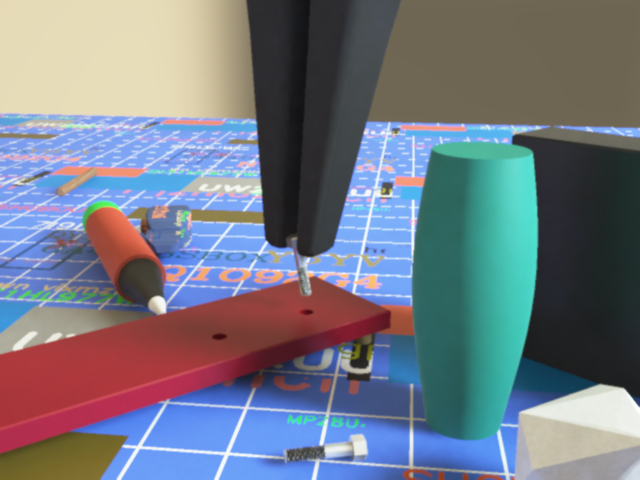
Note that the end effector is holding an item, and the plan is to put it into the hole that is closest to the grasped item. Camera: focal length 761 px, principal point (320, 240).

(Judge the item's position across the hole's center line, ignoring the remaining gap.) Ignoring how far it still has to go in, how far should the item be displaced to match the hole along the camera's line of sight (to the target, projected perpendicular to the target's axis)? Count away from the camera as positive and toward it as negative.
-1.8 mm
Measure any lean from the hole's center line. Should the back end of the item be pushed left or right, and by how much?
Right, 10°
